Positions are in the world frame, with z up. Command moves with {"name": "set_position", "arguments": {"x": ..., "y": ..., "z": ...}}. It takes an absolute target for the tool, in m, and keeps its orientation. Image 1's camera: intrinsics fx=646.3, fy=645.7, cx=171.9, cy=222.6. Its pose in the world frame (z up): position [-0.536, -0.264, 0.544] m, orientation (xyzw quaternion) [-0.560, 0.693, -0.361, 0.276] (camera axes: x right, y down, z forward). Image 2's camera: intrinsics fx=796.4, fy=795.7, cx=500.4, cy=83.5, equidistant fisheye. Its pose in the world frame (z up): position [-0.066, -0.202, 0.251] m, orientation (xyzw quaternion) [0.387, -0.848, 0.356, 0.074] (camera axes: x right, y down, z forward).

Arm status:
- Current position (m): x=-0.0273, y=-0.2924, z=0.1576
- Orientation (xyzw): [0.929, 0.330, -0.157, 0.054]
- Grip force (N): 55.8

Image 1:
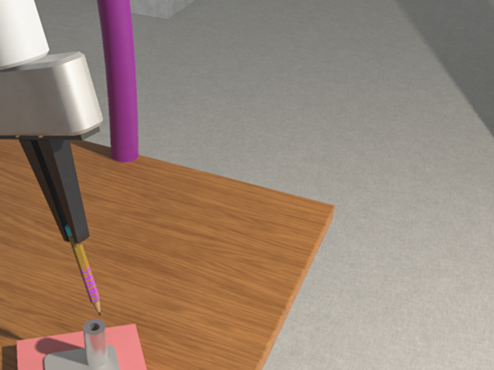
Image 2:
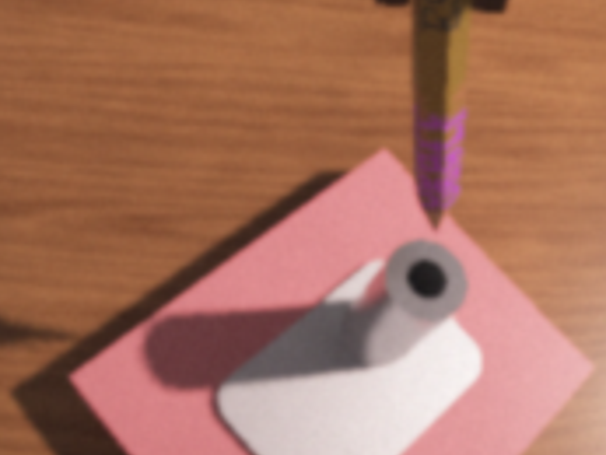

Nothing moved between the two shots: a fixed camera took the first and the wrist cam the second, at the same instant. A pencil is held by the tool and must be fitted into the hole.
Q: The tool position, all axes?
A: x=-0.0273, y=-0.2924, z=0.1576
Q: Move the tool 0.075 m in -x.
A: {"name": "set_position", "arguments": {"x": -0.1023, "y": -0.2924, "z": 0.1576}}
